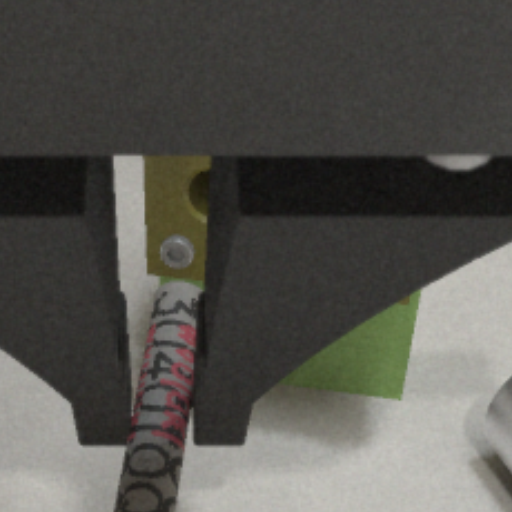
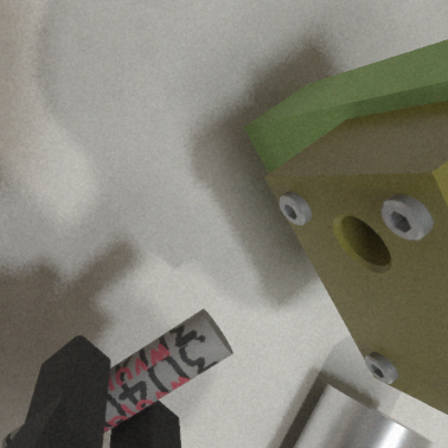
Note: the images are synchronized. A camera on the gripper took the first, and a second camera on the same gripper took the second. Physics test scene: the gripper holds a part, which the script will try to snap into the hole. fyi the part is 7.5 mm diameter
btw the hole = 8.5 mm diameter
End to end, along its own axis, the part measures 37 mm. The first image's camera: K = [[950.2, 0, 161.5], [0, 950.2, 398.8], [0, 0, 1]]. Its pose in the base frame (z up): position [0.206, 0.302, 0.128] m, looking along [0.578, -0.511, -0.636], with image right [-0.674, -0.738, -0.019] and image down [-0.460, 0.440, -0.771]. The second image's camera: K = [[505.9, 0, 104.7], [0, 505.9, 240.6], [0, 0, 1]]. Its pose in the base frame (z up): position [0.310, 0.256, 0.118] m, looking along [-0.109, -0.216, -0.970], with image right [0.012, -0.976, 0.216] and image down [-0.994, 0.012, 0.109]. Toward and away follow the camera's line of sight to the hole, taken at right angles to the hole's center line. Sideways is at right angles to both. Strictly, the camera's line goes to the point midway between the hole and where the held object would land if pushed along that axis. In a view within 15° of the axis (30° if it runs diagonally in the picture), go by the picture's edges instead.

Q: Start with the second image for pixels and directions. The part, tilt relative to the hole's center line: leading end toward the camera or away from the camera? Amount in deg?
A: 18° toward
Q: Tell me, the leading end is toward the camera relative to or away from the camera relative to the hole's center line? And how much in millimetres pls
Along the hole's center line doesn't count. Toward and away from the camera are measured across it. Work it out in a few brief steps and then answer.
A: The second image: leading end at (217, 330), hole at (360, 243)
The first image: leading end at (181, 298), hole at (213, 196)
Let g be the gap along the axis, d the offset away from the second image's camera, and s the offset downward in the second image
s ≈ -2.0 mm
In the second image it looks 22.0 mm out along the axis: 0.88 g + 0.47 d + 0.01 s = 22.0
In the first image it looks 1.6 mm across the axis (right is positive): 0.75 d + 0.66 s = 1.6
Solving: g = 22.9 mm, d = 3.9 mm
Answer: 3.9 mm away
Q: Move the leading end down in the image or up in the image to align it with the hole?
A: Down
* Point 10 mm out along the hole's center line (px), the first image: (200, 227)
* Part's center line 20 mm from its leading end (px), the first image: (160, 417)
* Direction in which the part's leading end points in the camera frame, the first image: [0.15, -0.83, 0.53]
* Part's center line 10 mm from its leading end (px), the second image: (160, 367)
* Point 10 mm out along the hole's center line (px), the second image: (305, 284)
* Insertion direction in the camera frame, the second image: [0.82, -0.56, 0.12]
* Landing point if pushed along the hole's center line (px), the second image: (340, 240)
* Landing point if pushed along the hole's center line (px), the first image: (213, 220)
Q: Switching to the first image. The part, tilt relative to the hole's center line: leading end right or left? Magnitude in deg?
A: 10° left
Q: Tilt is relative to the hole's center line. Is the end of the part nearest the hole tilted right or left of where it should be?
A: left
